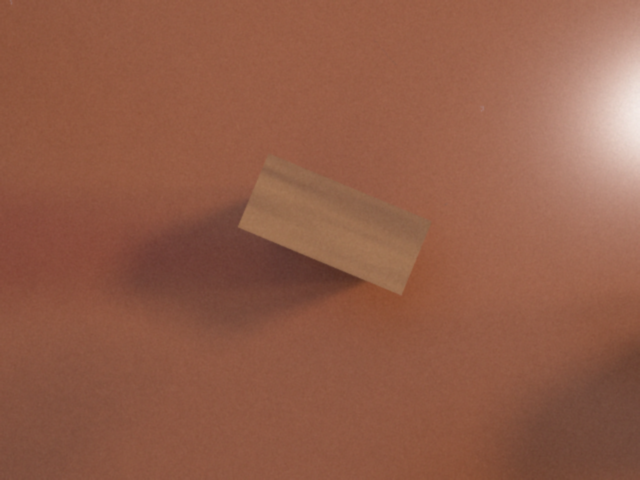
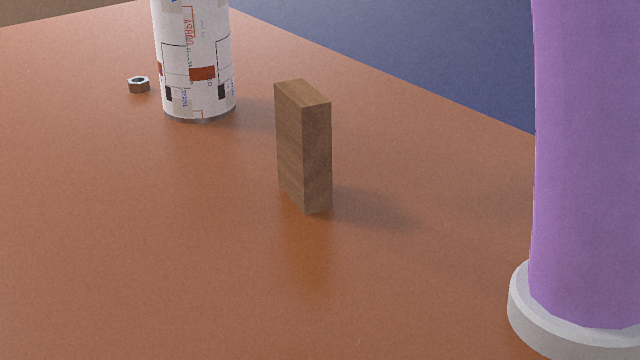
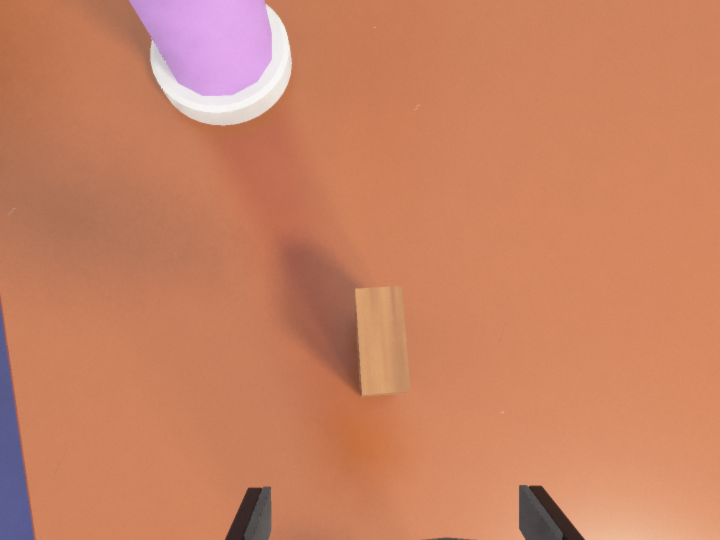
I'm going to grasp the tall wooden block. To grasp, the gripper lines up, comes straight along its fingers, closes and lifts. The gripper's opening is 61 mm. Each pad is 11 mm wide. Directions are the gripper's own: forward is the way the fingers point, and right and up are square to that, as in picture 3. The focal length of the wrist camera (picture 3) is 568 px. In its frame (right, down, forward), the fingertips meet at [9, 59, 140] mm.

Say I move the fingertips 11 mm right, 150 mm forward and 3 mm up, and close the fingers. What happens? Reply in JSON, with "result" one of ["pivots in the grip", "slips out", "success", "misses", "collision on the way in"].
{"result": "success"}
